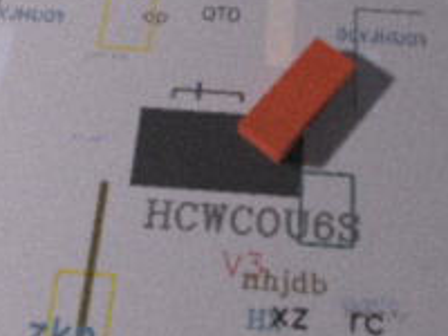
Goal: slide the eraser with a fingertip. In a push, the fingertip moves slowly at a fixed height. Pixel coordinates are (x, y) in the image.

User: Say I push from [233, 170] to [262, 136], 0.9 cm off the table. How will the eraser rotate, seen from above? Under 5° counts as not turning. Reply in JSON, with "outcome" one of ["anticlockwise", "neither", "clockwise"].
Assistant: {"outcome": "neither"}
